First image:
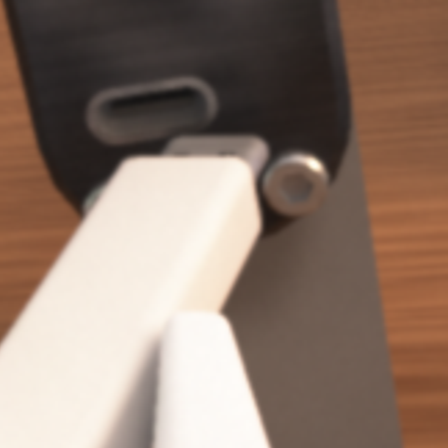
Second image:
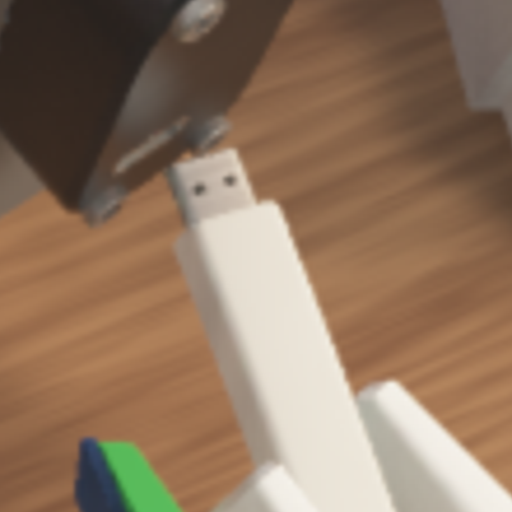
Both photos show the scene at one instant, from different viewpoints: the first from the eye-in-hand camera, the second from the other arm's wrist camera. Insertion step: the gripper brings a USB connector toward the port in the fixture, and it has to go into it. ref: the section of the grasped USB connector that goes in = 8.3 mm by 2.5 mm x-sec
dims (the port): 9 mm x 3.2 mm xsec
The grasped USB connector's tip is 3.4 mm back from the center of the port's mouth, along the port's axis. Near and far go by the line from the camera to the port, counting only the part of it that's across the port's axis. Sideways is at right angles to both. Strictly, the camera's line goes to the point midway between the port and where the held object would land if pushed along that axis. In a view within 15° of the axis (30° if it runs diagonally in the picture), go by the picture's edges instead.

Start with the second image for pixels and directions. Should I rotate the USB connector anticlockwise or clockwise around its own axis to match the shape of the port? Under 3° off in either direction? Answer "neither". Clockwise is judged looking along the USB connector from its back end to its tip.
neither
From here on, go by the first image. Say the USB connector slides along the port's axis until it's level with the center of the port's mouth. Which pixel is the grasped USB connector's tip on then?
(218, 134)
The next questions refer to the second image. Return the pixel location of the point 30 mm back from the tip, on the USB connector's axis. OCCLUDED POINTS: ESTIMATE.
(304, 434)
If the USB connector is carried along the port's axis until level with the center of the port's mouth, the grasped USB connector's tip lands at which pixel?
(178, 135)
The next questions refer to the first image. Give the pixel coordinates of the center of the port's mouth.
(151, 110)
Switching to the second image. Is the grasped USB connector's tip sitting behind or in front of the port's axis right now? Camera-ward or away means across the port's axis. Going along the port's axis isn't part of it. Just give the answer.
behind
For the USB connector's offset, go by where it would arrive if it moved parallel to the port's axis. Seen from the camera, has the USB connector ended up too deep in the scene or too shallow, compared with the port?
Too deep
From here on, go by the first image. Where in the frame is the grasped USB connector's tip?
(218, 149)
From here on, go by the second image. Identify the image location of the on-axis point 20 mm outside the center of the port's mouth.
(276, 297)
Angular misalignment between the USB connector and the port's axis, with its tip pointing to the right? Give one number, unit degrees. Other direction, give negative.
18
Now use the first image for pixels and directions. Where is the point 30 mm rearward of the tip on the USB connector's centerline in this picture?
(84, 379)
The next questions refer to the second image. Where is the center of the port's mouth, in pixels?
(149, 145)
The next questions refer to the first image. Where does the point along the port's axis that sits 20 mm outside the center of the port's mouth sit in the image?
(137, 209)
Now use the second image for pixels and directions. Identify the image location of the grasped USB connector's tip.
(199, 159)
